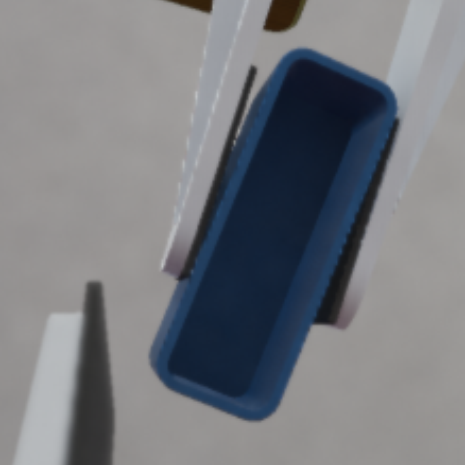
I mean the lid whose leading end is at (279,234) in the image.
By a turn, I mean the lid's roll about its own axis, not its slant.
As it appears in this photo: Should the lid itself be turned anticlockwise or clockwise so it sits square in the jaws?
Anticlockwise
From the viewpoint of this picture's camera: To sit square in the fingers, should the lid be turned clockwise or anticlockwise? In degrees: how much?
Anticlockwise, 4 deg
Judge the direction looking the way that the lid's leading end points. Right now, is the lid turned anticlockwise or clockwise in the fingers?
Anticlockwise
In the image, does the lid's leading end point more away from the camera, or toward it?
Toward
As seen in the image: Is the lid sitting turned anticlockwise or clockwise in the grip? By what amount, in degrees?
Clockwise, 4 deg
